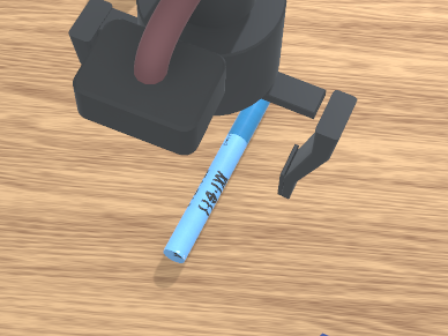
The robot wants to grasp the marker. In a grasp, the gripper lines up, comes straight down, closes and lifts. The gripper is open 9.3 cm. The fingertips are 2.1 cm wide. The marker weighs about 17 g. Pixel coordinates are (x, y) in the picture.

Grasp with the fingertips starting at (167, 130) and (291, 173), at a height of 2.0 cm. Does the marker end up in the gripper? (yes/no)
no
